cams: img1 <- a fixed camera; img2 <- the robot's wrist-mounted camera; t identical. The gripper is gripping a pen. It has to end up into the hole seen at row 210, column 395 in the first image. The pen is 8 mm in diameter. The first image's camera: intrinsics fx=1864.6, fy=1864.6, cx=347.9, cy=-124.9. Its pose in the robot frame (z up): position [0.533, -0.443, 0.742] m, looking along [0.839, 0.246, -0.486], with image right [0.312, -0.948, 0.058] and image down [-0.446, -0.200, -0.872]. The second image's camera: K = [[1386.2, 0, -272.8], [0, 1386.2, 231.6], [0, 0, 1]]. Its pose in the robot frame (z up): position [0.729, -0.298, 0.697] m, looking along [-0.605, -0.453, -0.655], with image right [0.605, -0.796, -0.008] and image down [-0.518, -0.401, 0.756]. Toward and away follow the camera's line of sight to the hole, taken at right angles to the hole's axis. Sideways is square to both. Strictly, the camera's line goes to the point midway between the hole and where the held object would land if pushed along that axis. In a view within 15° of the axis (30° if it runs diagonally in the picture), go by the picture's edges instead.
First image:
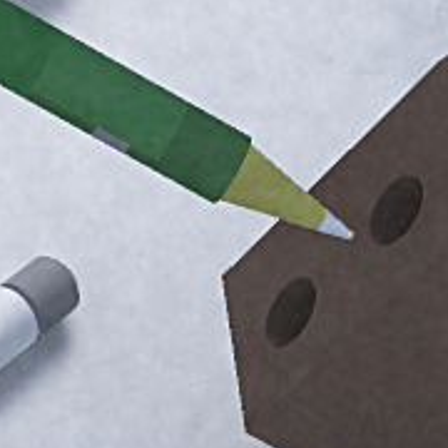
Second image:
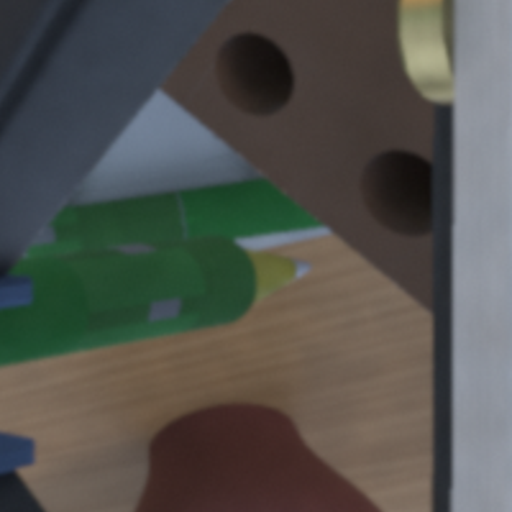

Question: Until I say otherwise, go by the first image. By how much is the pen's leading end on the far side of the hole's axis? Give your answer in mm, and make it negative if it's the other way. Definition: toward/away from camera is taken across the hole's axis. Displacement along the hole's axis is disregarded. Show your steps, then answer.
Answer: The first image: leading end at (351, 236), hole at (395, 210)
The second image: leading end at (307, 266), hole at (404, 193)
Let g be the gap along the axis, d the offset away from the first image's camera, and s the offset downward in the first image
s ≈ 4.9 mm
In the first image it looks 2.6 mm out along the axis: 0.84 g + 0.54 d - 0.01 s = 2.6
In the second image it looks 10.7 mm out along the axis: 0.6 g - 0.61 d + 0.52 s = 10.7
Solving: g = 7.2 mm, d = -6.3 mm
Final answer: -6.3

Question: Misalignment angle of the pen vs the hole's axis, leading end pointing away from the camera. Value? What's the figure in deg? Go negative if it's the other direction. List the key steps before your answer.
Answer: If it were straight, the pen would be seen about 58° from end-on
It's seen about 77° from end-on
Its back end leans 77 - 58 = 19° further from the camera, so its leading end points nearer to the camera
Final answer: -19
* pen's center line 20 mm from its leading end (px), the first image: (188, 145)
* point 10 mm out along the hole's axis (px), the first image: (329, 168)
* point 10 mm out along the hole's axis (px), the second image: (345, 235)
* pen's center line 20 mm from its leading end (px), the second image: (180, 285)
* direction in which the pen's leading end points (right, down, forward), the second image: [0.80, -0.07, 0.60]
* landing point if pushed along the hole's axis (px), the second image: (348, 237)
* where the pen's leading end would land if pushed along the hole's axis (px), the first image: (399, 265)

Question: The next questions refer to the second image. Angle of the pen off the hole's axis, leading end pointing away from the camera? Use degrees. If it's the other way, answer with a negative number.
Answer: 13

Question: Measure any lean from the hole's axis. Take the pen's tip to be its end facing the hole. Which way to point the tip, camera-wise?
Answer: Toward the camera.
